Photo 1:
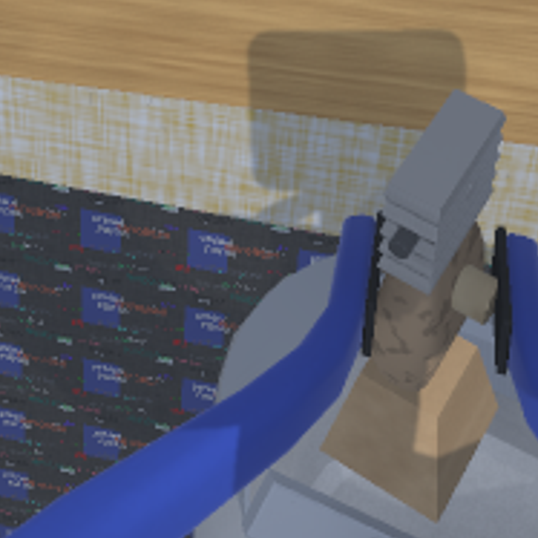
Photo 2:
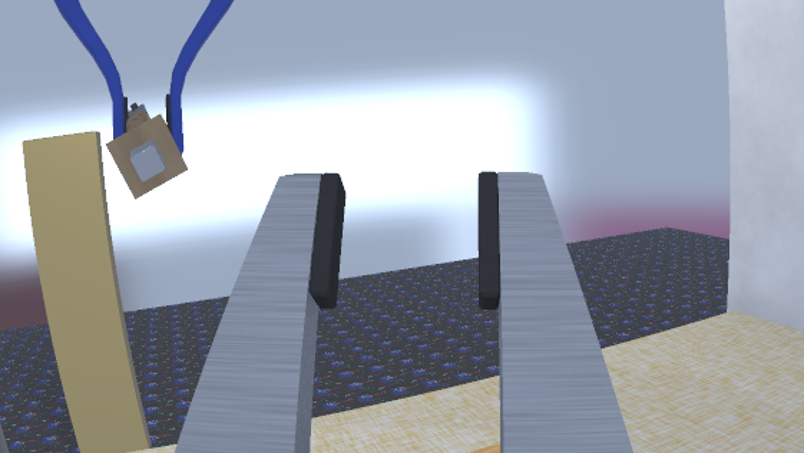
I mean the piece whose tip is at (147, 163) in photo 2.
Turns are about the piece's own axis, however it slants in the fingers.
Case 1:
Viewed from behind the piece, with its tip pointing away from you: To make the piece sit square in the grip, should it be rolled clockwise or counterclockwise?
counterclockwise
